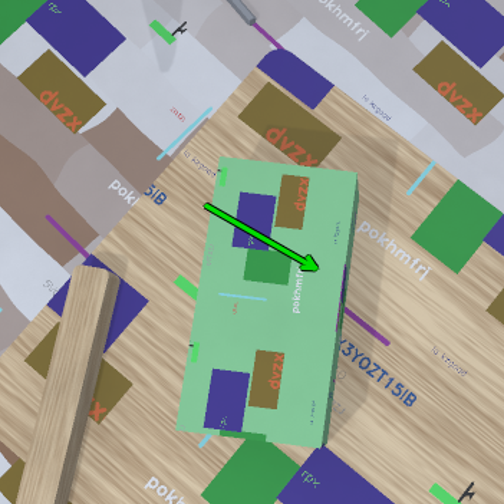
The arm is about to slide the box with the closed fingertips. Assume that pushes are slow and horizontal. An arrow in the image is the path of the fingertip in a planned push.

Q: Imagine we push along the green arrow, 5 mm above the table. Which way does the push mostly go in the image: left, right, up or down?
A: right

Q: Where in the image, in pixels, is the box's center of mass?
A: (275, 304)

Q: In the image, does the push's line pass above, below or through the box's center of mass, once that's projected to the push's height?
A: Above it

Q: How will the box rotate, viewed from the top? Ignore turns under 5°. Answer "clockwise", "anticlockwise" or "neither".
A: clockwise
